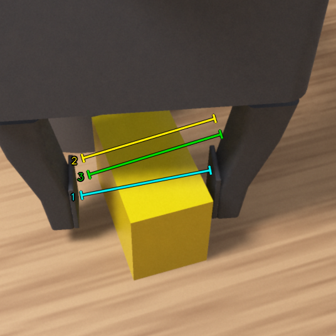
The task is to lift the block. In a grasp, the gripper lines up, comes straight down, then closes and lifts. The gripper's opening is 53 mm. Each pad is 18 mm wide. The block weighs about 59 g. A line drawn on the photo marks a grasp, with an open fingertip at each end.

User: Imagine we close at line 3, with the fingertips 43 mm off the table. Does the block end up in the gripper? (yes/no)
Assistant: no
